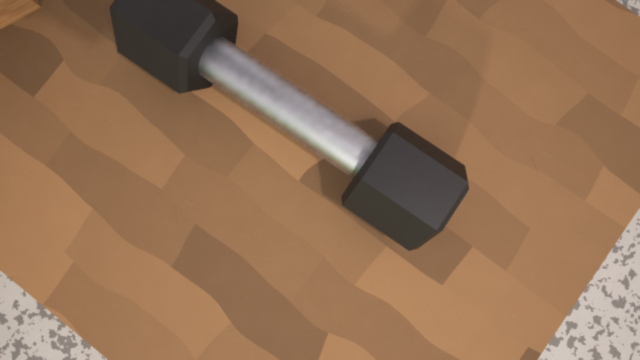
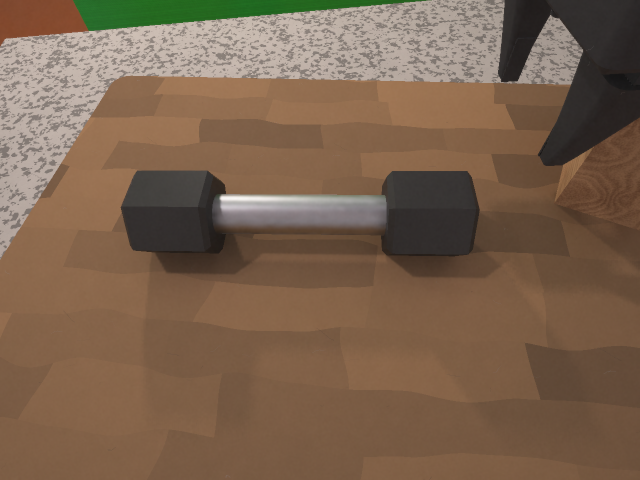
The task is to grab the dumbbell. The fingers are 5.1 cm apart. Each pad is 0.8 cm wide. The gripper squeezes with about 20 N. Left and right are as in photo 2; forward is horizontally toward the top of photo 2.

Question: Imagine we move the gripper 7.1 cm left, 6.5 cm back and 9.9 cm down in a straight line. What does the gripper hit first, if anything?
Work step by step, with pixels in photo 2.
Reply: Path of the gripper's tip: (526, 115) to (366, 333)
Height above the table: 9.0 cm to -0.9 cm
After 6.1 cm, a finger hits the dumbbell at (429, 186).
Answer: The dumbbell
